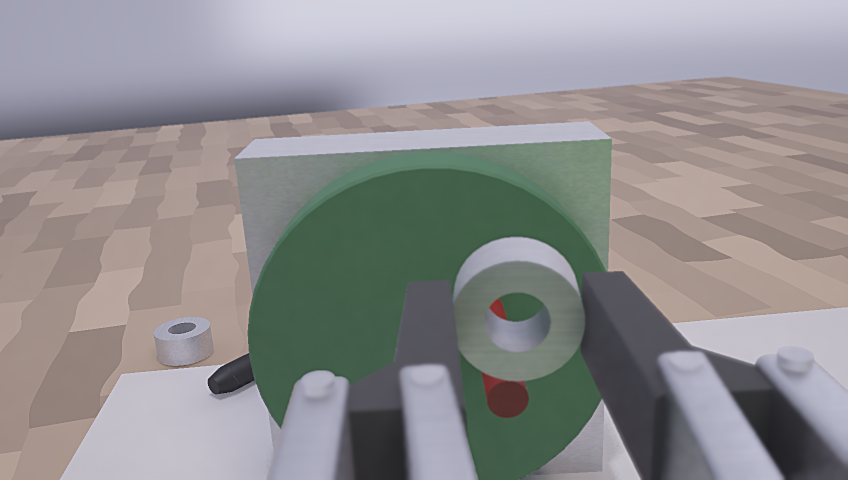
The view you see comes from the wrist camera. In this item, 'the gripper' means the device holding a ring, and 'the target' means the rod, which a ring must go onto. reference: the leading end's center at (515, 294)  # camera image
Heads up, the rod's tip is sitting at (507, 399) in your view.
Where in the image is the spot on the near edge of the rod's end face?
(502, 381)
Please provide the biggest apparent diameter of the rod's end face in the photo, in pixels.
42 px
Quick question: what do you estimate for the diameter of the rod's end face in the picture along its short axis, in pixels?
37 px
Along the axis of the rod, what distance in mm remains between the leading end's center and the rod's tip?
3.5 mm
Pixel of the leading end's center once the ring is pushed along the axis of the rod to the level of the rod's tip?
(513, 288)
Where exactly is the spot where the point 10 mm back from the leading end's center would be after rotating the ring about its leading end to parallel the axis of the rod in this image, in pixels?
(522, 314)
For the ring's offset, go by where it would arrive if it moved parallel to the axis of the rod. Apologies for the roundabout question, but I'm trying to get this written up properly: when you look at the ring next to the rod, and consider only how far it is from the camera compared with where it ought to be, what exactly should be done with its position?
Move it farther from the camera
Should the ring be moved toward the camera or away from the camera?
away from the camera
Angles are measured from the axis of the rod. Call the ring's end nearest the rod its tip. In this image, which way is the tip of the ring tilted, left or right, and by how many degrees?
Right, 6 degrees
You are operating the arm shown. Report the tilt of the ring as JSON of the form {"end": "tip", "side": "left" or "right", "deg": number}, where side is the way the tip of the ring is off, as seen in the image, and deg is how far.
{"end": "tip", "side": "right", "deg": 6}
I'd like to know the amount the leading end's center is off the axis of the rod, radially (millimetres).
26.9 mm
